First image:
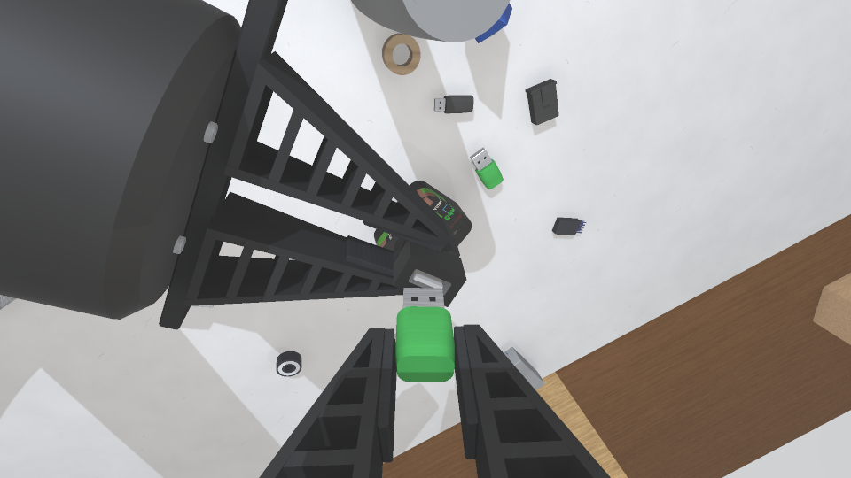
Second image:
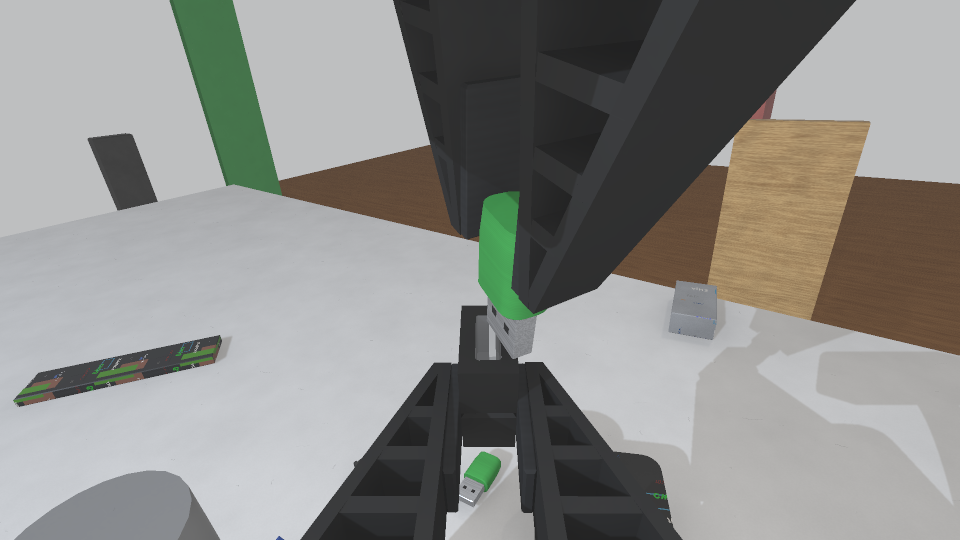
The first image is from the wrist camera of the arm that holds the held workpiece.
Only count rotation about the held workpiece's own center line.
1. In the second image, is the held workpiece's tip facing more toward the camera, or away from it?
Away
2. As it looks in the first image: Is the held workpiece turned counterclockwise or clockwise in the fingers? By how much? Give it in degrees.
4 degrees clockwise
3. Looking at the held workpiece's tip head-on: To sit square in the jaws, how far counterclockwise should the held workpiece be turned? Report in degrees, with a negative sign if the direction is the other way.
-4
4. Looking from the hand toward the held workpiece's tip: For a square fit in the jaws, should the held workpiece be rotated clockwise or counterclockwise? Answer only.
Counterclockwise
